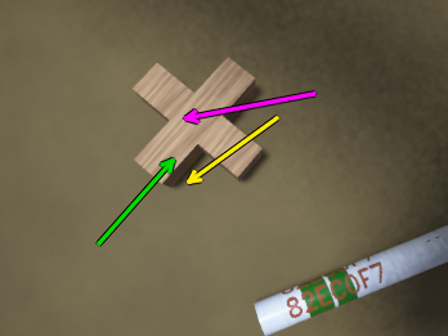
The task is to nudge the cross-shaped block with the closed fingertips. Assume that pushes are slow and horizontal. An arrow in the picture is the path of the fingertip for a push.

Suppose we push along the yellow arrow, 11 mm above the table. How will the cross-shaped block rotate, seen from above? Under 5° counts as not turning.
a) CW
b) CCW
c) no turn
a
